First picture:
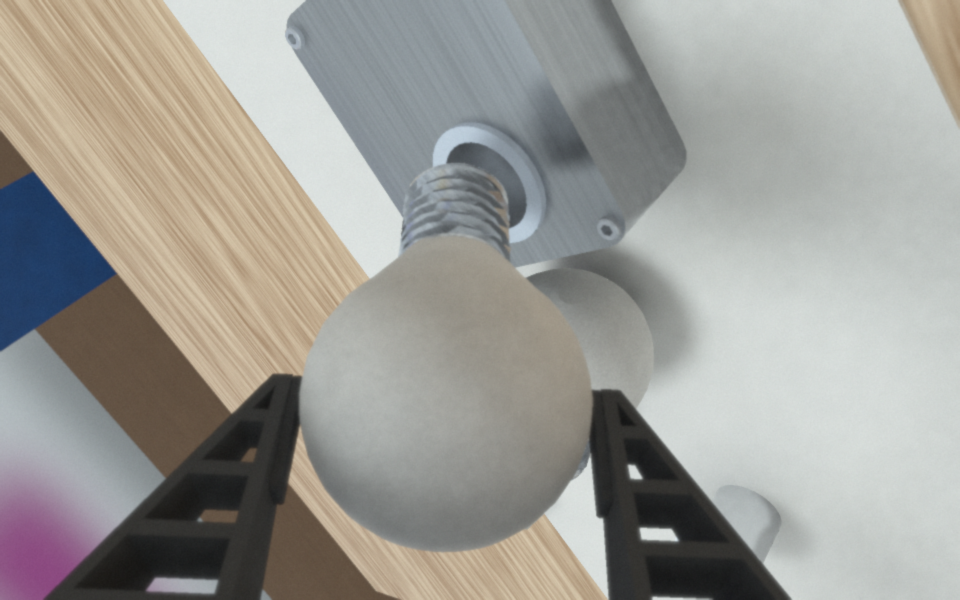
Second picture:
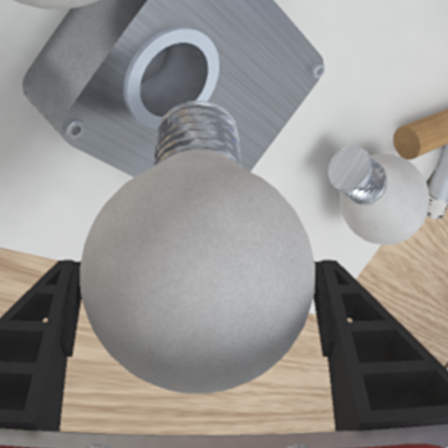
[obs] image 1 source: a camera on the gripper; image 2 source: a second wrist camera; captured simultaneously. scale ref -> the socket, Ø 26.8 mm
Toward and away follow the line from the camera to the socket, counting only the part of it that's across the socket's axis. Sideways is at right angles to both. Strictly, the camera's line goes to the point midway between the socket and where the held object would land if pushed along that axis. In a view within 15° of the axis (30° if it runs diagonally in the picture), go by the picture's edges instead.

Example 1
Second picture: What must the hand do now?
Tilt the held bulb's tail end 26 degrees up in the image and 24 degrees away from the camera, pivoting on its leading end. Move the held bulb 9 mm up in the image and 4 mm toward the camera. Then guide it straight in.
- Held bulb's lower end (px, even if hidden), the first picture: [457, 202]
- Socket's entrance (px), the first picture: [485, 187]
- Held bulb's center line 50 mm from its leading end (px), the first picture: [448, 365]
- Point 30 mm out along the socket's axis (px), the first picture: [414, 248]
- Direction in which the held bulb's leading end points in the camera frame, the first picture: [0.02, -0.74, 0.68]
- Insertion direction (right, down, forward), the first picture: [0.58, -0.59, 0.56]
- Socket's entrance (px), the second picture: [175, 80]
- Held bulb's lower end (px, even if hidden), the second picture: [197, 133]
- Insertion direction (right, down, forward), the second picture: [-0.57, -0.56, 0.60]
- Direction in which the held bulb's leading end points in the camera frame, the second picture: [0.00, -0.69, 0.72]
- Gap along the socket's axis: 18 mm
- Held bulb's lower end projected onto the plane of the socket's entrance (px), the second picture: [165, 108]
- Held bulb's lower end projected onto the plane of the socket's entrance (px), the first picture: [500, 165]
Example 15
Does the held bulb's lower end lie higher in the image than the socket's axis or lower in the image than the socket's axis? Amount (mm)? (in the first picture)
Higher, 2 mm
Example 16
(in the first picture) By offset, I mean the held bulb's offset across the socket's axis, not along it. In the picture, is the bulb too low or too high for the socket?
It's too high in the picture.
